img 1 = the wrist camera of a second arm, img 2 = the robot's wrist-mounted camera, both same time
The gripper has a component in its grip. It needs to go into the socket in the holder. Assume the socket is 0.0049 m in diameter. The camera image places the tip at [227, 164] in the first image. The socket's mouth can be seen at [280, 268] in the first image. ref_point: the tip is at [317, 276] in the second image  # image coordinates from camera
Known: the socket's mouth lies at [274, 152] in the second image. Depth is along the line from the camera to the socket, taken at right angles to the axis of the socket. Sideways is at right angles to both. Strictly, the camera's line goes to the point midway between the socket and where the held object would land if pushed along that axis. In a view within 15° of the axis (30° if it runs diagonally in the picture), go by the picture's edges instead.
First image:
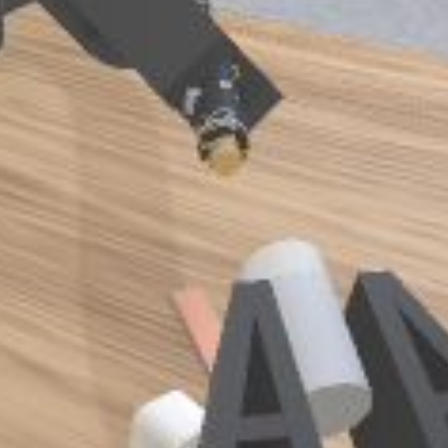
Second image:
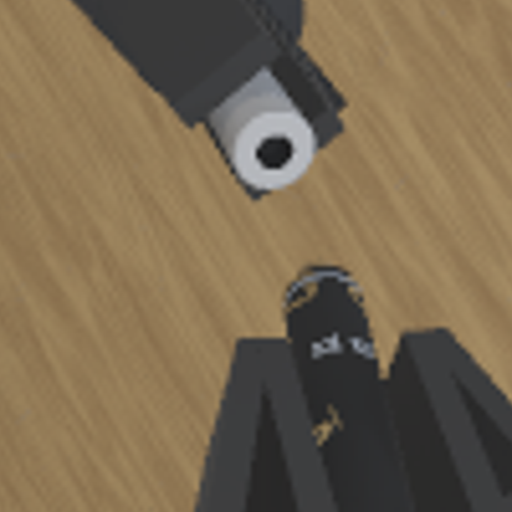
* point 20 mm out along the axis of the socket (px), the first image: [249, 173]
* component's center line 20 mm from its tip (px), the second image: [336, 375]
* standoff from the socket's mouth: 26.4 mm
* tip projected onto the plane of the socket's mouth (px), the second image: [261, 177]
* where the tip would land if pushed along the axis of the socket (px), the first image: [263, 287]
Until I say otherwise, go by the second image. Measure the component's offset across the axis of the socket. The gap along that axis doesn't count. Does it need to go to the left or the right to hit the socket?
right
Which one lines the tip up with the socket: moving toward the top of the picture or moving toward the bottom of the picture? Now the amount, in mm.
3.4 mm up
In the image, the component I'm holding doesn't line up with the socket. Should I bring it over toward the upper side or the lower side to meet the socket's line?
upper
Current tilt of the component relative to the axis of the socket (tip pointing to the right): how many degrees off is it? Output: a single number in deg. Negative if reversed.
10
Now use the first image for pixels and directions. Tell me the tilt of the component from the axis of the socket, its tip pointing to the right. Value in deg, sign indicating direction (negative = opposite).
-4
